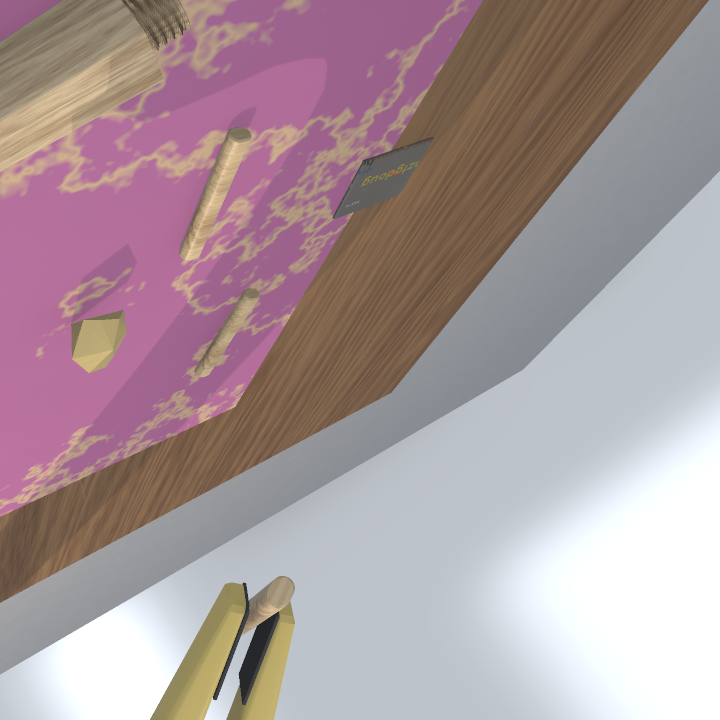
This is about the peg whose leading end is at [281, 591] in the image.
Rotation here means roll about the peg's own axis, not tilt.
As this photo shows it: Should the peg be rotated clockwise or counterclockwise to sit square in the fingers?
Counterclockwise

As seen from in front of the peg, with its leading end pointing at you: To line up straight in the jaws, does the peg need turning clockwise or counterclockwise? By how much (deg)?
17.1° counterclockwise
